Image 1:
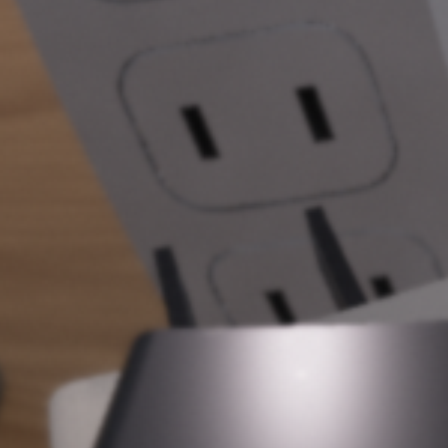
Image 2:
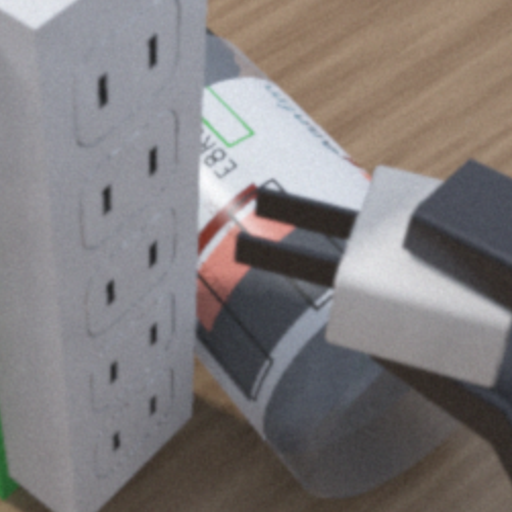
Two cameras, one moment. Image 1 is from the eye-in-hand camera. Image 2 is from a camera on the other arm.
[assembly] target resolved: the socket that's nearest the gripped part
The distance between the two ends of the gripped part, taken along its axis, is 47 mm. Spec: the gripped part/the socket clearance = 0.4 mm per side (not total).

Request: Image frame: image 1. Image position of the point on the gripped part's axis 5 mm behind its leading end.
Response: (257, 291)
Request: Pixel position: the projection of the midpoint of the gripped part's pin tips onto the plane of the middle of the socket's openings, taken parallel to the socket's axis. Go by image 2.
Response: (143, 159)
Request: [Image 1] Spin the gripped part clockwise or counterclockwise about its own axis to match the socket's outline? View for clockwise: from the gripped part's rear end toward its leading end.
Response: Counterclockwise
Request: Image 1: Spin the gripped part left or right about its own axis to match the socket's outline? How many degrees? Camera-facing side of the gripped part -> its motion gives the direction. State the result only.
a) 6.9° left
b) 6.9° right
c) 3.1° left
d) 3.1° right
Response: a
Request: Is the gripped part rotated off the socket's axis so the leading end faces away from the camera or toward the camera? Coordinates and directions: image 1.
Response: Away
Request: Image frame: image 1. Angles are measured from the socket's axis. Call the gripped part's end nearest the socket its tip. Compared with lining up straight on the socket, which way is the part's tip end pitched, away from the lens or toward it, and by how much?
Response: Away from the lens, 11.2°
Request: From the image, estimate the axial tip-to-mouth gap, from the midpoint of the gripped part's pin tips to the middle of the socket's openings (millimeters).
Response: 23.6 mm
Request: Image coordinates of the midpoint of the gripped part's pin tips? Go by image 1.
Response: (245, 254)
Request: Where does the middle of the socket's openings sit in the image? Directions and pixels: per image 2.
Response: (130, 180)
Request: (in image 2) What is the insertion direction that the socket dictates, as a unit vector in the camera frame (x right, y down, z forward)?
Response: [-0.75, -0.49, 0.45]
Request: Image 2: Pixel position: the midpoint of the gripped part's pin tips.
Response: (245, 223)
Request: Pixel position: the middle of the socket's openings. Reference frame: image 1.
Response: (256, 124)
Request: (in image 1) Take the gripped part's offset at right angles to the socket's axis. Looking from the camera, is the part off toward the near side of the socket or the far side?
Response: Near side
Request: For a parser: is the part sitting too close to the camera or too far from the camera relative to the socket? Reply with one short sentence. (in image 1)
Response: It is too close to the camera.
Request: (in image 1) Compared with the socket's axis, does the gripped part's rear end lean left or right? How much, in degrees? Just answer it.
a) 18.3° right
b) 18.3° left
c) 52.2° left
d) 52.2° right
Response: a
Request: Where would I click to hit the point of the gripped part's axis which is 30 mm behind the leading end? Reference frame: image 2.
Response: (414, 267)
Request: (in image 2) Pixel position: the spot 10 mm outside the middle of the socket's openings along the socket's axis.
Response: (172, 207)
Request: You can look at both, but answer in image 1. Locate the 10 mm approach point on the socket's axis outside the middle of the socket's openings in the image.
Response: (239, 183)
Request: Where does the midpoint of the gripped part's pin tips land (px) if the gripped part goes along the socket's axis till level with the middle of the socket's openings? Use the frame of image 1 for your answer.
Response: (283, 98)
